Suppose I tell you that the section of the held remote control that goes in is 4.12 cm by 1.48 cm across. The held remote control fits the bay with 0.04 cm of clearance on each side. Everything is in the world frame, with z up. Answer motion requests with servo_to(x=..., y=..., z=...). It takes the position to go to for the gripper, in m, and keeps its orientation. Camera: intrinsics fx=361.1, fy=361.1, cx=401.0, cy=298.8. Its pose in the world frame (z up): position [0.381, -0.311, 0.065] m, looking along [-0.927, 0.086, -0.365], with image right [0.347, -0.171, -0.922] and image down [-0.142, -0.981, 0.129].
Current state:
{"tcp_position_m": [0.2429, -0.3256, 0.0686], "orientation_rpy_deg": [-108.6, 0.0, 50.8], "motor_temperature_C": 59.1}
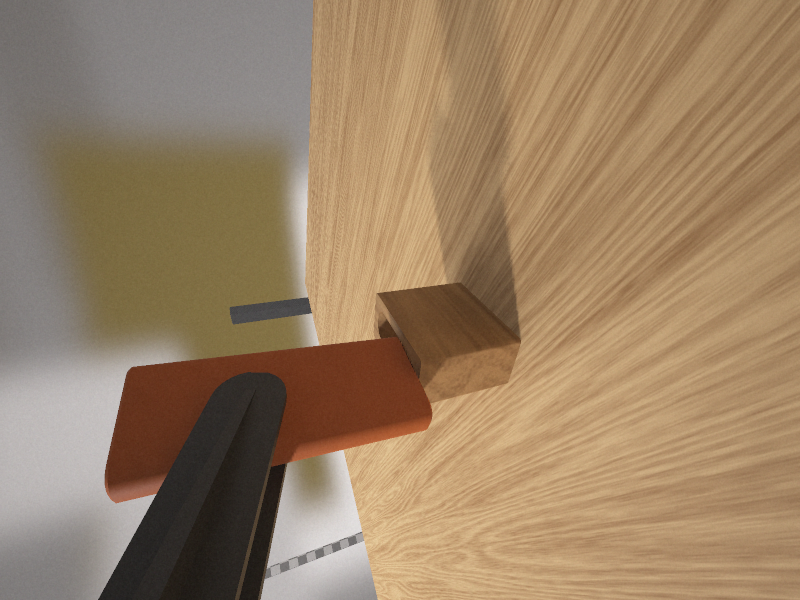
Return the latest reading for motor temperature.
59.1 C
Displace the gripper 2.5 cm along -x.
servo_to(x=0.2179, y=-0.3256, z=0.0686)
